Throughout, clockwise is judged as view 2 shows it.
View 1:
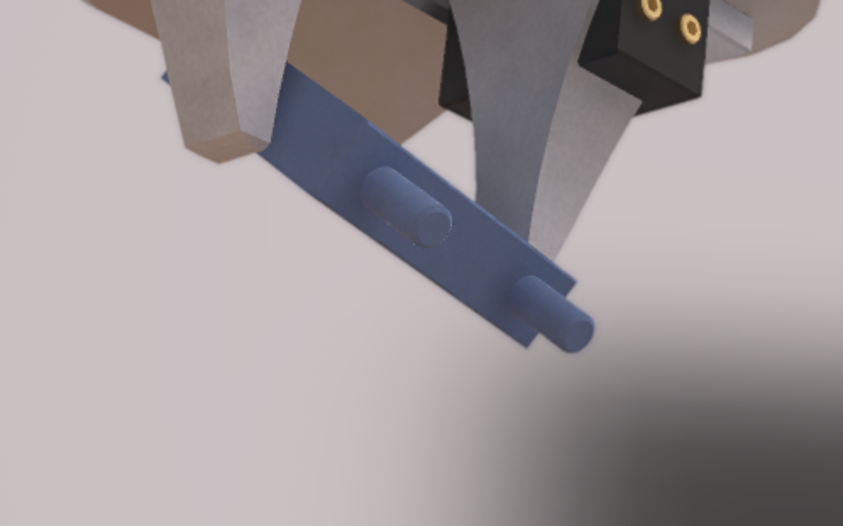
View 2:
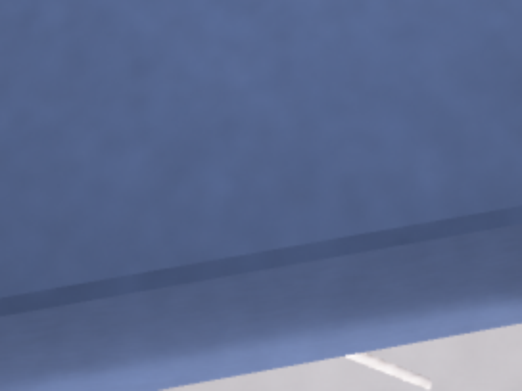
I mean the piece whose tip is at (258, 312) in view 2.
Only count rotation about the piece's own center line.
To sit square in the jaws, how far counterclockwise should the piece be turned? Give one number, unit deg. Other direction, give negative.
-10
